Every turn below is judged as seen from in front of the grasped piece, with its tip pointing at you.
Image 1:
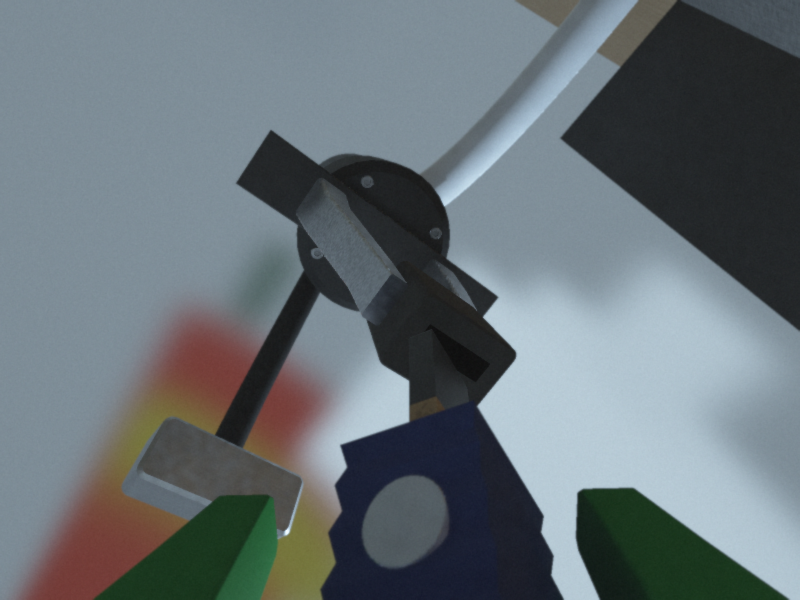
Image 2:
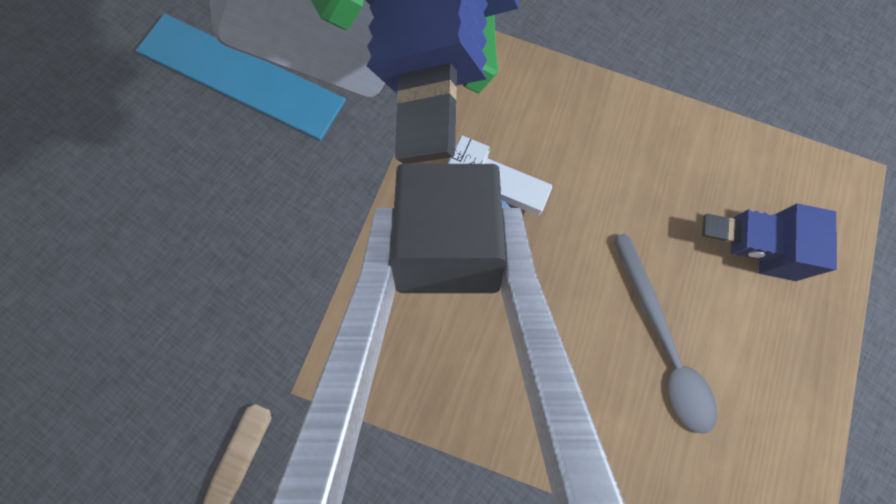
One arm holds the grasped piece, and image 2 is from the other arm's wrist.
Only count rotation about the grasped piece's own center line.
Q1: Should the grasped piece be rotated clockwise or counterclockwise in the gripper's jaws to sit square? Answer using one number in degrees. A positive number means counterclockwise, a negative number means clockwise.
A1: +24
